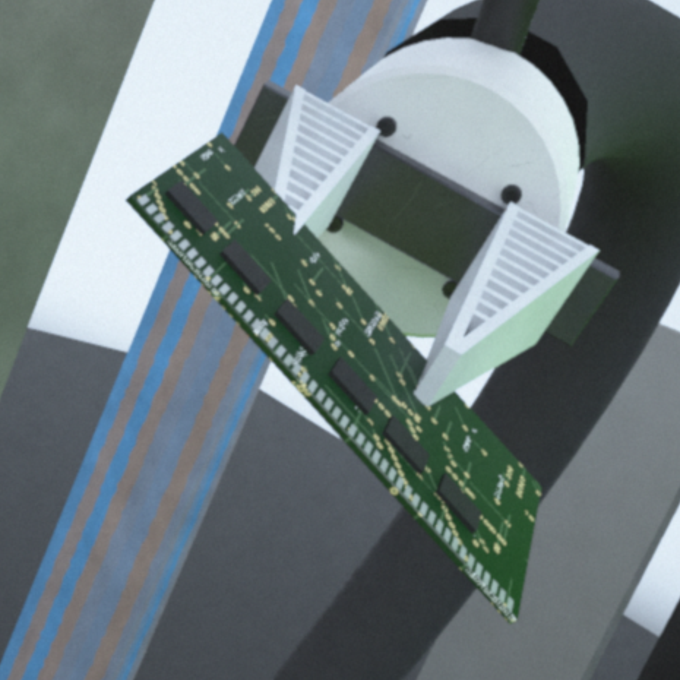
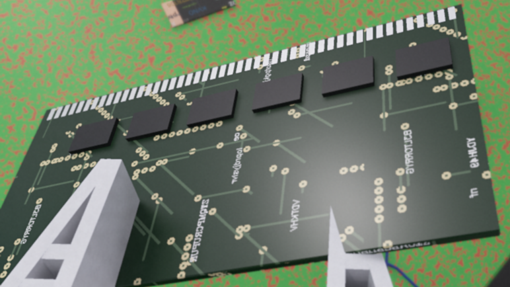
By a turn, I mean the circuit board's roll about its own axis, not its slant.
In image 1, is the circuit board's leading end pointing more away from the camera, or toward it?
toward
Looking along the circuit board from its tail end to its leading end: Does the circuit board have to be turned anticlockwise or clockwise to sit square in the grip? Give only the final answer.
clockwise
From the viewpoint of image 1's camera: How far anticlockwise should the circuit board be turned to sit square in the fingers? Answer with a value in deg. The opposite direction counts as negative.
20
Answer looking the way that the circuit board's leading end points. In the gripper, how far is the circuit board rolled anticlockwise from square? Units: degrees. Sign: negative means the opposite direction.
20
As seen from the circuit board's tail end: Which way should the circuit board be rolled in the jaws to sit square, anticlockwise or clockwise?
clockwise
